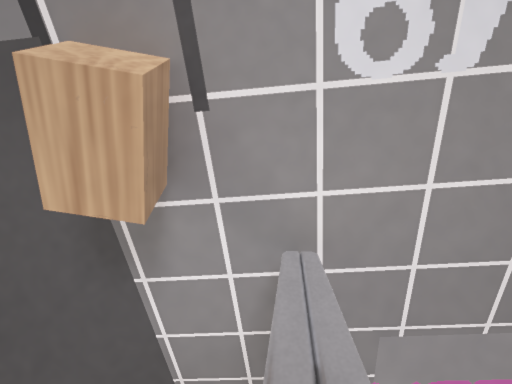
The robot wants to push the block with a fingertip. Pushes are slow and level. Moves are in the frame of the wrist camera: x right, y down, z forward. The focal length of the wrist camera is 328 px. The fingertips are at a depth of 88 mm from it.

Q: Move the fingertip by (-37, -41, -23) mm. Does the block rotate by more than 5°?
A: Yes.
